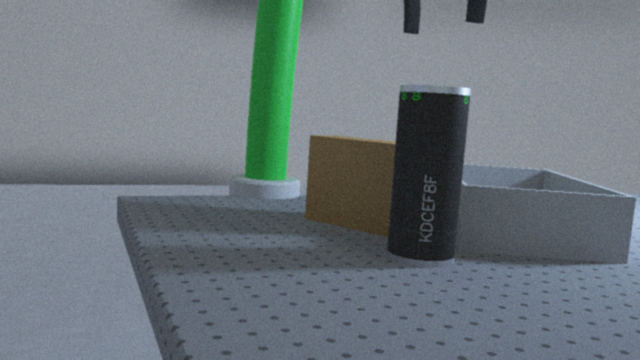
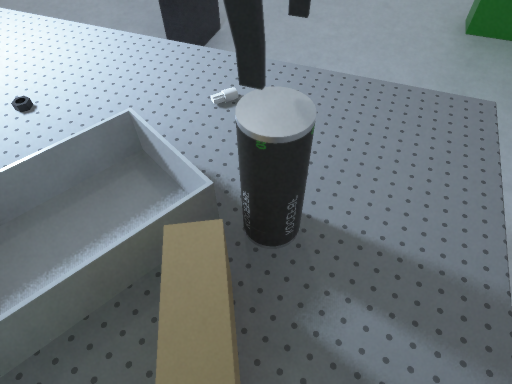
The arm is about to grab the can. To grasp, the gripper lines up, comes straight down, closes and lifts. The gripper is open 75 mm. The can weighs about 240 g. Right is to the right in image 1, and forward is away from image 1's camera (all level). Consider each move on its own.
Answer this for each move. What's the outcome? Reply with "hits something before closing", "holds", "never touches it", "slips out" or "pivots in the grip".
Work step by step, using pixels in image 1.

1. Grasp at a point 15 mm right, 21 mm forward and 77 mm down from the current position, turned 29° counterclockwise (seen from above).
Open fingertips: [404, 126] and [490, 133]
Their height above the table: 101 mm
Way in: clear.
The fingers overlap it by 33 mm from their tips.
They meet a corner or a slope.
That's too steep for friction to hold.
Answer: slips out

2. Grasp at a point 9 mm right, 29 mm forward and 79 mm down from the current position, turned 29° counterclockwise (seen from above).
Open fingertips: [395, 128] and [478, 135]
Their height above the table: 99 mm
Way in: clear.
The fingers overlap it by 35 mm from their tips.
They meet a corner or a slope.
That's too steep for friction to hold.
Answer: slips out

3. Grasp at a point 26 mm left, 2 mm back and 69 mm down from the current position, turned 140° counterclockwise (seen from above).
Open fingertips: [390, 117] and [405, 117]
Their height above the table: 109 mm
Way in: clear.
The fingers overlap it by 25 mm from their tips.
They meet a corner or a slope.
That's too steep for friction to hold.
Answer: slips out

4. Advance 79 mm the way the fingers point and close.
Open fingertips: [404, 130] and [461, 136]
Their height above the table: 99 mm
Way in: clear.
The fingers overlap it by 35 mm from their tips.
Width at the pads: 52 mm
Once gripped, the pads press on it head-on.
Weight: about 240 g
Center of mass: [427, 174], 1 mm horizontally from the middle of where it's gripped
The pads can hold that.
Answer: holds

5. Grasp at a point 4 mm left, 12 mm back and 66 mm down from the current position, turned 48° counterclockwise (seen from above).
Open fingertips: [381, 112] and [482, 119]
Their height above the table: 112 mm
Way in: clear.
The fingers overlap it by 22 mm from their tips.
Width at the pads: 50 mm
Once gripped, the pads press on it about 15° from head-on.
Weight: about 240 g
Center of mass: [427, 174], 13 mm horizontally from the middle of where it's gripped
The pads can hold that.
Answer: holds

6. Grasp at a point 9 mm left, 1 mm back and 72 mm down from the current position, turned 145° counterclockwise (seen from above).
Open fingertips: [418, 124] and [421, 123]
Their height above the table: 106 mm
Way in: clear.
The fingers overlap it by 28 mm from their tips.
Width at the pads: 52 mm
Once gripped, the pads press on it about 10° from head-on.
Weight: about 240 g
Center of mass: [427, 174], 9 mm horizontally from the middle of where it's gripped
The pads can hold that.
Answer: holds
